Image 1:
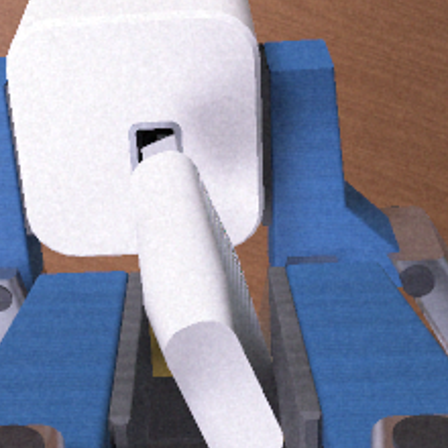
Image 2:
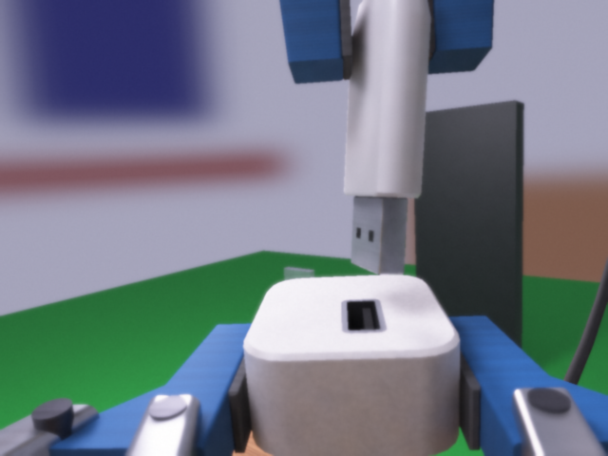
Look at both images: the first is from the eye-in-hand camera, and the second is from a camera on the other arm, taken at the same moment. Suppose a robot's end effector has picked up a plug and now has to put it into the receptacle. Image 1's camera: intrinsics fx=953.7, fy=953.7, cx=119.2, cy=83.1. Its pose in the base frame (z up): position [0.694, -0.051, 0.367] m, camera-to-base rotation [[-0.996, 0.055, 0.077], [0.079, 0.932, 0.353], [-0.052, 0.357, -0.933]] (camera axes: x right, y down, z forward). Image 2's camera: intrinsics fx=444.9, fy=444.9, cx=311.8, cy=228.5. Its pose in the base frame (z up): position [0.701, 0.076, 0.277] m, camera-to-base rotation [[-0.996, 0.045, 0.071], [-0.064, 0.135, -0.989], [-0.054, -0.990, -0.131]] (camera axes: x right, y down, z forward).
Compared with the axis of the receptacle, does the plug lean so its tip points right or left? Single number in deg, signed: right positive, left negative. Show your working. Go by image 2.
Tip at [375, 268]
30 mm back along its center line: [384, 85]
If it were straight, that would be at [369, 81]
The difference has a component of 16.2 px right
At about 6.39 px/mm, that's 16.2 / 6.39 = 2.5 mm
Its back end leans asin(2.5 / 30) = 5° that way, so its tip points left
Answer: -5

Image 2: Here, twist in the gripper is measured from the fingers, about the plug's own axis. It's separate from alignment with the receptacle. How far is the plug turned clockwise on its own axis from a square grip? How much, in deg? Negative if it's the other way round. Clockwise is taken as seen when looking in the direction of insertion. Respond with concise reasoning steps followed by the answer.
Across its tip, its midline runs from [363, 268] to [387, 268]
Square in the fingers, that would run from [362, 267] to [389, 269]
So it's rolled about 20° counterclockwise
Answer: -20

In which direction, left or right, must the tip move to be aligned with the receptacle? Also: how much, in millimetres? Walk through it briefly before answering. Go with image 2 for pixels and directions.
Tip at [375, 268], receptacle at [362, 314]
Gap along the axis ≈ 7.1 mm
Pushed straight in, it lands at [377, 308]
Its miss has a component of 14.9 px right
Scale that way ≈ 5.99 px/mm
Offset = 14.9 / 5.99 = 2.5 mm
Answer: 2.5 mm left

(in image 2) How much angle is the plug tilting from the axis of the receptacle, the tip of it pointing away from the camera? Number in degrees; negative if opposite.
-7

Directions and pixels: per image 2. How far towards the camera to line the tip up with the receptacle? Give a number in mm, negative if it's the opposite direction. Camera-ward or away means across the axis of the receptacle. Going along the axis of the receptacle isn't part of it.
2.5

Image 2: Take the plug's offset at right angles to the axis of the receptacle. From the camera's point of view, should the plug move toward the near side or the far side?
Toward the near side.

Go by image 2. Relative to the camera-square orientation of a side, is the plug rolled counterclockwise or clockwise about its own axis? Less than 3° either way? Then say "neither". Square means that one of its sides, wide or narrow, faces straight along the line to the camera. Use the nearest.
Counterclockwise

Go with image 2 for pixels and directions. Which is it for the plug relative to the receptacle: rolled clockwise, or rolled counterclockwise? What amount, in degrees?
20° counterclockwise
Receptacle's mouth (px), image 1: [157, 170]
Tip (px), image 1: [176, 181]
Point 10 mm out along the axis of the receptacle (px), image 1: [156, 211]
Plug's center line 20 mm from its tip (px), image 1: [193, 256]
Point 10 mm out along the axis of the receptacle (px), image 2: [359, 256]
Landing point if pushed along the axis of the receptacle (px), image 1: [176, 153]

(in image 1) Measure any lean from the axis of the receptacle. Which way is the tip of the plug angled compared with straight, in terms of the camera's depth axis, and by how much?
Away from the camera, 8°

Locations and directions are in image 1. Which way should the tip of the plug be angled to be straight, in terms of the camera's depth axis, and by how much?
Toward the camera, 8°

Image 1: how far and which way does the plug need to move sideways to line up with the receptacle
2.4 mm left

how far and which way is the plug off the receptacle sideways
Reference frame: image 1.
2.4 mm right
